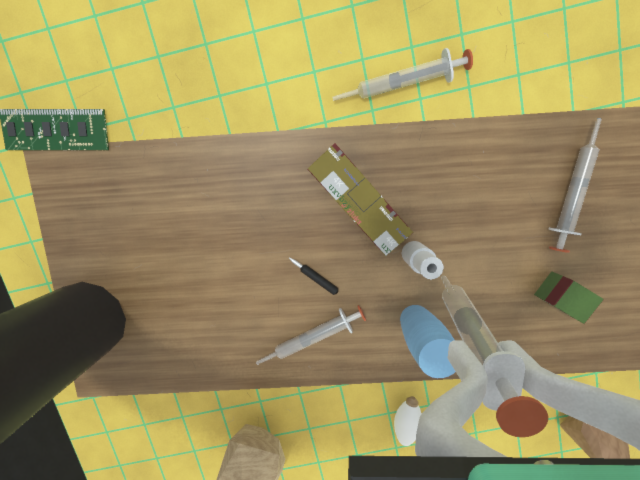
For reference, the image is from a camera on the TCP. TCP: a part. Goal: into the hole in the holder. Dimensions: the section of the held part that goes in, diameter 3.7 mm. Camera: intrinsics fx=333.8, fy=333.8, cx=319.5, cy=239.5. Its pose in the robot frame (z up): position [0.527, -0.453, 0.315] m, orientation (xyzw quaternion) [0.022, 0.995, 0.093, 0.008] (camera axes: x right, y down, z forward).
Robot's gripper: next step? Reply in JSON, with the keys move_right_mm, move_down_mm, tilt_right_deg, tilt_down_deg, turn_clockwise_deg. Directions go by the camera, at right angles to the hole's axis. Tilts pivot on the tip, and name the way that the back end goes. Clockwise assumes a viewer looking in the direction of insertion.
{"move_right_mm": 4.5, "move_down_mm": 4.1, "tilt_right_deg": 6, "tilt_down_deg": -7, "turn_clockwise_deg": 0}
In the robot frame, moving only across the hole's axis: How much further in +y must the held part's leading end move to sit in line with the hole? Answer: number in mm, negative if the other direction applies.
4.3
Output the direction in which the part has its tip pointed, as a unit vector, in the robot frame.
[-0.12, -0.11, -0.99]
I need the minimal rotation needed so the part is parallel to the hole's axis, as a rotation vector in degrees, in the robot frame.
[7, -7, 0]
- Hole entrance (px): (431, 268)
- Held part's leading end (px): (443, 277)
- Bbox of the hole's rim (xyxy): [426, 263, 436, 273]
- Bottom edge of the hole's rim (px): (431, 273)
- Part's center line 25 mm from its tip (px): (454, 297)
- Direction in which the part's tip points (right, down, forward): [0.12, -0.30, 0.95]
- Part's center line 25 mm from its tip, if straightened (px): (460, 292)
